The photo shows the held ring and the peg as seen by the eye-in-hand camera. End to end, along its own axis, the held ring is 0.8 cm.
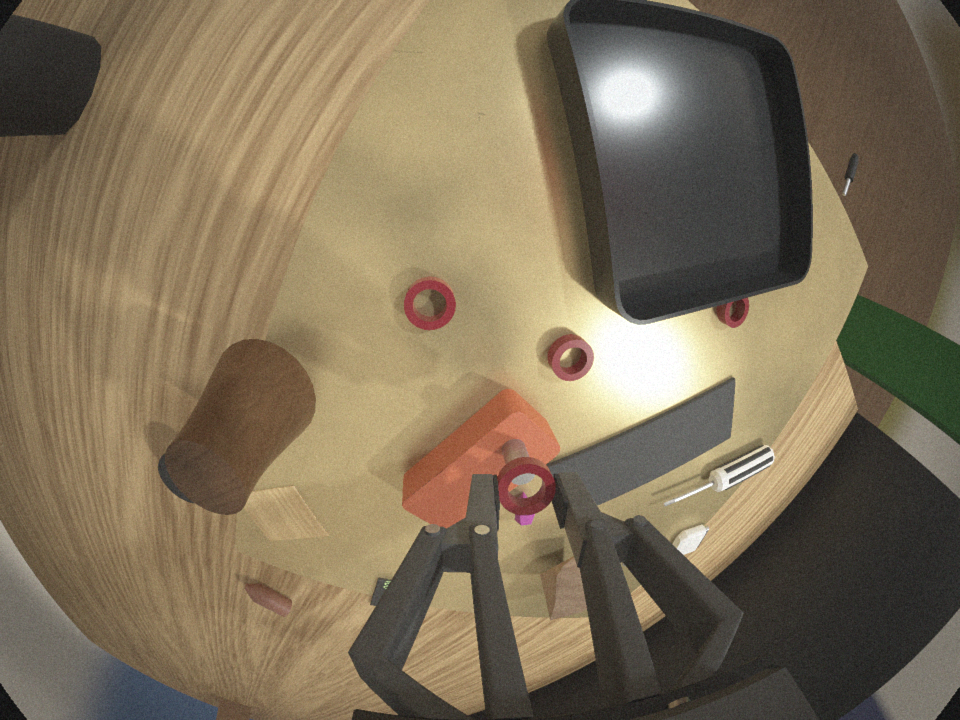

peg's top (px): [522, 475]
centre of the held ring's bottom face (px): [524, 482]
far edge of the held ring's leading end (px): [531, 504]
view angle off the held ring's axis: 26°
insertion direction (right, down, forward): [-0.13, -0.41, 0.90]
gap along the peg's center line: 13.2 mm
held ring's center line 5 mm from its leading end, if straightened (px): [527, 490]
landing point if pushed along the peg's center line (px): [517, 462]

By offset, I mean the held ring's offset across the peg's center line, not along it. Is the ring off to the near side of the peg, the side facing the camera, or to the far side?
near

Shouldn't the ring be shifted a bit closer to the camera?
No

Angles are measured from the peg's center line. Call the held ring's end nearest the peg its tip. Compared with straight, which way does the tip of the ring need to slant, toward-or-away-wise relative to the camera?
Toward the camera

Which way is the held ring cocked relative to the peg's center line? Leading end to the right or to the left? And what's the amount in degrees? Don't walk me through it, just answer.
right, 1°

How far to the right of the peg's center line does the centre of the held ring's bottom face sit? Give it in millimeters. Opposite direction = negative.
-0.2
